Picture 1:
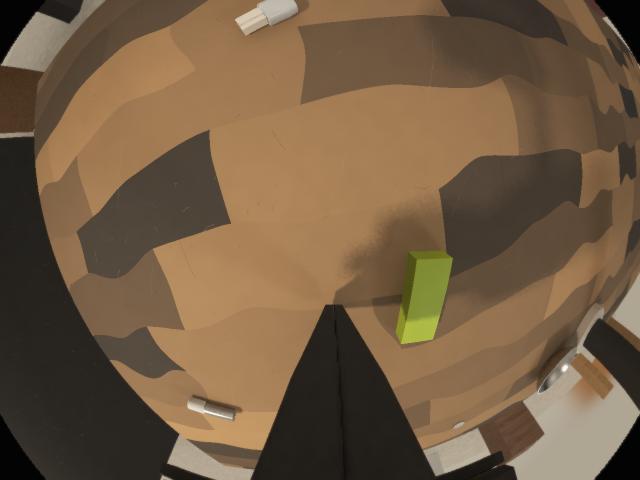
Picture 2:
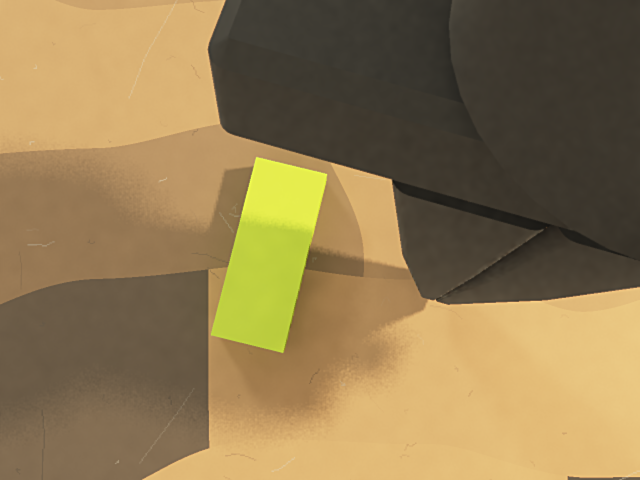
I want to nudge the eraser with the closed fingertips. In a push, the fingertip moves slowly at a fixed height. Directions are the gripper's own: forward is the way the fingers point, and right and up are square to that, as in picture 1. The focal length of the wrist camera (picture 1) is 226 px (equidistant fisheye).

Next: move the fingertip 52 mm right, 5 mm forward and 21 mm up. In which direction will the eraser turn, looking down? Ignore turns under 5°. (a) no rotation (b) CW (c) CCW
b
